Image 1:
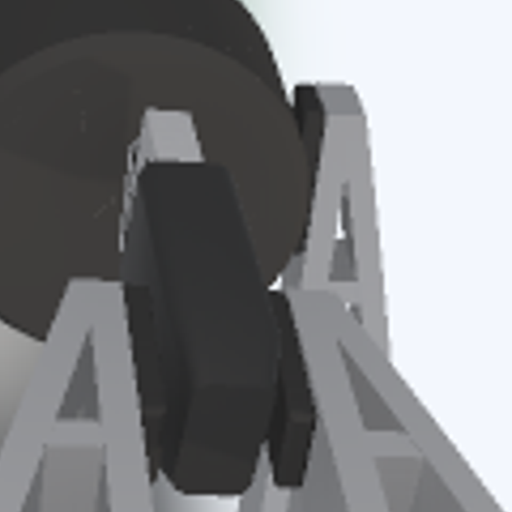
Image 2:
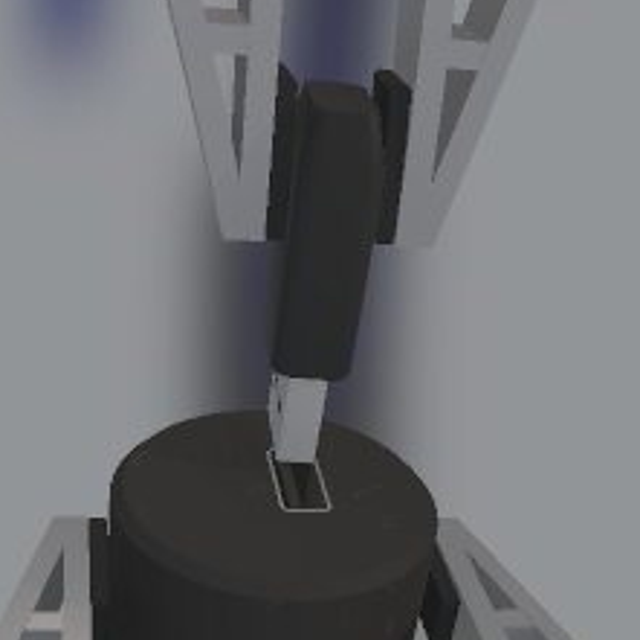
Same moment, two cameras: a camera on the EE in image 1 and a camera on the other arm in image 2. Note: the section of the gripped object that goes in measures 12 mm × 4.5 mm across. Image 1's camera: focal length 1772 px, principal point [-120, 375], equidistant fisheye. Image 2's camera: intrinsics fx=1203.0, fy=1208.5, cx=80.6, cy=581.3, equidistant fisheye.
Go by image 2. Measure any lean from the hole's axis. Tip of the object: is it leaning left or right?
Left.

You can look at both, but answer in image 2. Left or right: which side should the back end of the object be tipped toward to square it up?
Left

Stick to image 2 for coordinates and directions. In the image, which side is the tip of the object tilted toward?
Left

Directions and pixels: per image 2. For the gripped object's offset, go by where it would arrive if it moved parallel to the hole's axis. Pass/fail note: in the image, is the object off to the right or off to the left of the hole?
Off to the left

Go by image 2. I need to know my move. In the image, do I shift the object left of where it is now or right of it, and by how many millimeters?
Right of it, 1.6 mm

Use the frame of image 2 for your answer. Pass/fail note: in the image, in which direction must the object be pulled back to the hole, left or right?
Right

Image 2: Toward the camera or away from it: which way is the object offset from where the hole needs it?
Away

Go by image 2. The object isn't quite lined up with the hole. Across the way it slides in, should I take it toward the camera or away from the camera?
toward

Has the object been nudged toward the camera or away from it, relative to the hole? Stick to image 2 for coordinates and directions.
Away from it
